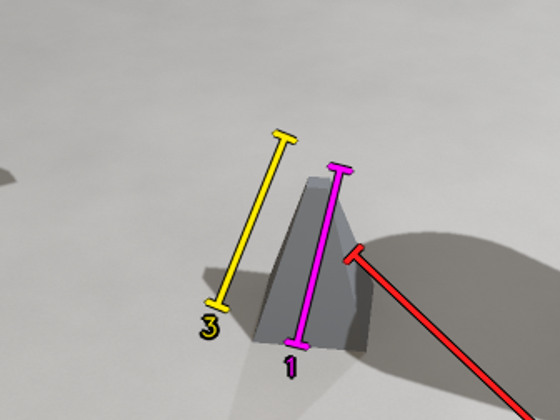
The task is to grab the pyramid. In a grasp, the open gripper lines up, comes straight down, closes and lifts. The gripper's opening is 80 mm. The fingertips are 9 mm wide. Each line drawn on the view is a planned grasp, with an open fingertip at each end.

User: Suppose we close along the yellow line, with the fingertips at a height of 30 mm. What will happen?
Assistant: The fingers miss it, and close on air.
